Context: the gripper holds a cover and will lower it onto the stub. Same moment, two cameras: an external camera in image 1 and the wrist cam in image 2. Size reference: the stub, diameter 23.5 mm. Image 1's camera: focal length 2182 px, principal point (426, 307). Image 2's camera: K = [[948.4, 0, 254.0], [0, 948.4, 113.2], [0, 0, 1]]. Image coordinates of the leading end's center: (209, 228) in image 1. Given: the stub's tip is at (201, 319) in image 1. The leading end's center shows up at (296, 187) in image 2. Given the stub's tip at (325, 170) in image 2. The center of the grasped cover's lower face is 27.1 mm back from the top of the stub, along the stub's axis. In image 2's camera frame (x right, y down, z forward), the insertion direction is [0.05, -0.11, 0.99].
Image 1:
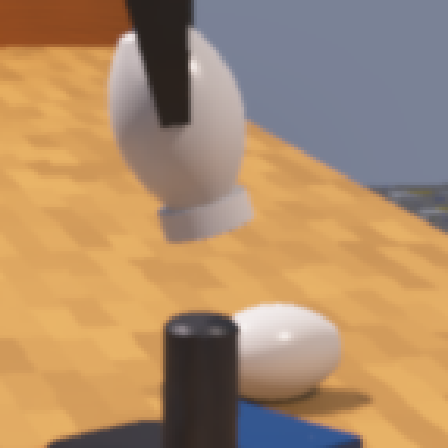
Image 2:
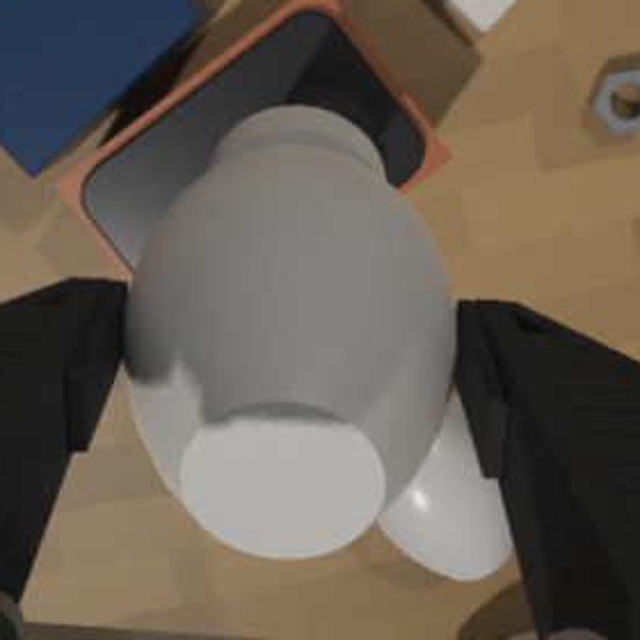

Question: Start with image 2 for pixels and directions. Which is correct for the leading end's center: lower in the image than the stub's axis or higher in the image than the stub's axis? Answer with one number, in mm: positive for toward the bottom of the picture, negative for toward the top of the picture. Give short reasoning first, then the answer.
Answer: Leading end at (296, 187), stub at (325, 170)
Gap along the axis ≈ 27.1 mm
Pushed straight on, it lands at (297, 159)
Its miss has a component of 10.9 px toward the top of the picture
Scale that way ≈ 5.35 px/mm
Offset = 10.9 / 5.35 = 2.0 mm
Final answer: -2.0
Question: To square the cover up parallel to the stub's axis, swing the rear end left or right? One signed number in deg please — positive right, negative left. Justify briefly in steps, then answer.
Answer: Leading end at (296, 187)
50 mm back along its center line: (285, 401)
If it were straight, that would be at (290, 278)
The difference has a component of 4.9 px left
At about 9.47 px/mm, that's 4.9 / 9.47 = 0.5 mm
Its rear end leans asin(0.5 / 50) = 1° that way, so its leading end points right
Final answer: +1
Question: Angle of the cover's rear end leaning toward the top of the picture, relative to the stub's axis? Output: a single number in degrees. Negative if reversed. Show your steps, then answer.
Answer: Leading end at (296, 187)
50 mm back along its center line: (285, 401)
If it were straight, that would be at (290, 278)
The difference has a component of 129.9 px toward the bottom of the picture
At about 9.14 px/mm, that's 129.9 / 9.14 = 14.2 mm
Its rear end leans asin(14.2 / 50) = 16° that way, so its leading end points toward the top of the picture
Final answer: -16
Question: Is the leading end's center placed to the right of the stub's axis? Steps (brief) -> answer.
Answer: Leading end at (296, 187), stub at (325, 170)
Gap along the axis ≈ 27.1 mm
Pushed straight on, it lands at (297, 159)
Its miss has a component of 27.6 px left
Scale that way ≈ 5.43 px/mm
Offset = 27.6 / 5.43 = 5.1 mm
Final answer: no
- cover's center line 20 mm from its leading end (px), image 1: (191, 165)
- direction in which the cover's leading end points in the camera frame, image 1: [0.25, 0.93, 0.26]
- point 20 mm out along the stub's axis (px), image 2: (327, 191)
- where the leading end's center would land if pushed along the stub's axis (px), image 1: (208, 315)
